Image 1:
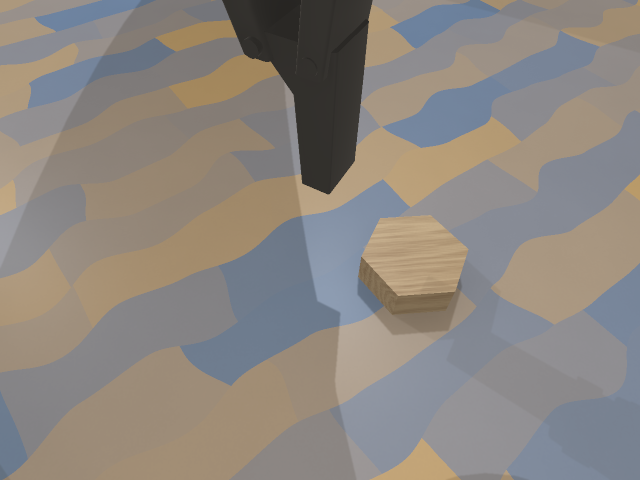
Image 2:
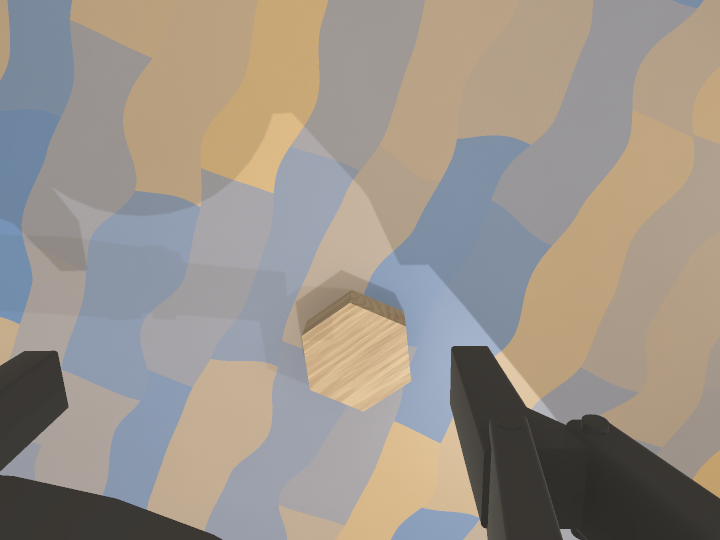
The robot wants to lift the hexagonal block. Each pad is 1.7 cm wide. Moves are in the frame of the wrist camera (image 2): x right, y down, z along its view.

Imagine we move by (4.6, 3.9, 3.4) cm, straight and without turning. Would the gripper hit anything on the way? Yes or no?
No

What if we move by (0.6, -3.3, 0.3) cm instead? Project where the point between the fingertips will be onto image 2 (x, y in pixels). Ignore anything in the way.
(279, 253)

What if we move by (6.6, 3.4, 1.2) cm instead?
(495, 490)

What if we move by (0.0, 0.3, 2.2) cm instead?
(268, 372)

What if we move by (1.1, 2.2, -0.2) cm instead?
(293, 467)
